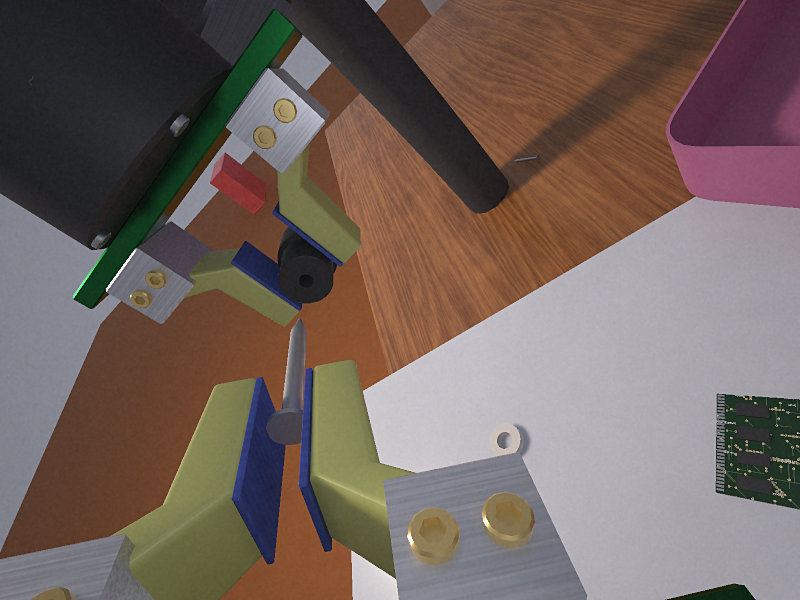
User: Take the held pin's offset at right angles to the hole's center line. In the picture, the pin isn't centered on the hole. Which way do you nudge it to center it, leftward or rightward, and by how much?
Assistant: Rightward, 1 mm

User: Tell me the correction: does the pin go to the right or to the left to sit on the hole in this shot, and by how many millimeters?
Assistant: To the right, 1 millimeter

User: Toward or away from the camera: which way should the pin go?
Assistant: Away from the camera

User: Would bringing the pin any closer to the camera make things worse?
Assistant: Yes
